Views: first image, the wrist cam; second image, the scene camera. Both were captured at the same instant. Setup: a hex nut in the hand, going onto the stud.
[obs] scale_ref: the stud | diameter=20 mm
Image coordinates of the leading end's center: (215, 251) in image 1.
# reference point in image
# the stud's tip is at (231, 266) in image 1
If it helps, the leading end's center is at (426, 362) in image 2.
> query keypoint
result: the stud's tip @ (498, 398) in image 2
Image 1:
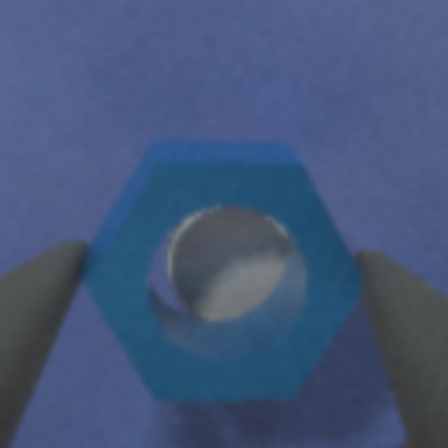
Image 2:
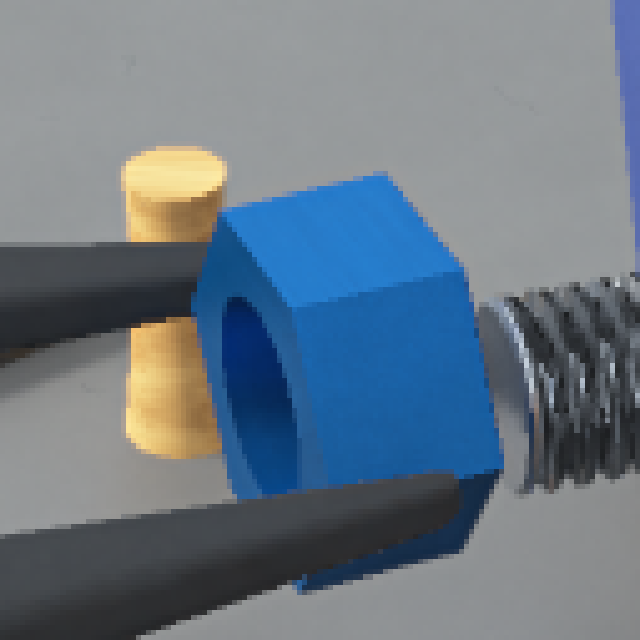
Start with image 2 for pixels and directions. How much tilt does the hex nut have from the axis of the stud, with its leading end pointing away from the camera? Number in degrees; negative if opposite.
5
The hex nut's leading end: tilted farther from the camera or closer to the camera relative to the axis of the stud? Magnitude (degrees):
Farther, 5 deg
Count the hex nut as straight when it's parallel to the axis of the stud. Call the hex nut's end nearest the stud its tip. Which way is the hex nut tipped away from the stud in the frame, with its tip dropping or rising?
rising
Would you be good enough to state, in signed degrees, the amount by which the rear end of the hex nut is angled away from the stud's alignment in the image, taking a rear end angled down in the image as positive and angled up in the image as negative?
+4°
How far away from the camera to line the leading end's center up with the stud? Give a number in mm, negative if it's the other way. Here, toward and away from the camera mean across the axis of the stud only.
0.2
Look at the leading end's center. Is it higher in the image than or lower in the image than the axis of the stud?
Higher
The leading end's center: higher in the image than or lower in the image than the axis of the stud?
Higher
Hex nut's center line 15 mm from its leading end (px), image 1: (226, 280)
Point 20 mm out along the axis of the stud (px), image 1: (230, 304)
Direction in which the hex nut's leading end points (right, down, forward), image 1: [-0.11, -0.27, 0.96]
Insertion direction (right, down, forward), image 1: [0.00, -0.26, 0.97]
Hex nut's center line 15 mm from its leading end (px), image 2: (279, 398)
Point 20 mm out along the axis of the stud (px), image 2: (296, 432)
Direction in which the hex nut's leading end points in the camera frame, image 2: [0.93, -0.23, 0.30]
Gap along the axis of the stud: 6.4 mm
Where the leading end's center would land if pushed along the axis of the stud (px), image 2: (491, 351)
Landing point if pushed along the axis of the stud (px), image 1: (216, 241)
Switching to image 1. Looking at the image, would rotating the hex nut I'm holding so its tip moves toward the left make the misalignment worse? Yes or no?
Yes
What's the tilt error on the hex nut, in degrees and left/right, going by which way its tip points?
6° left
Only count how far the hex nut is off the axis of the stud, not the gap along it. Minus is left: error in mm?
-2.3 mm
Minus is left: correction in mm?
2.3 mm
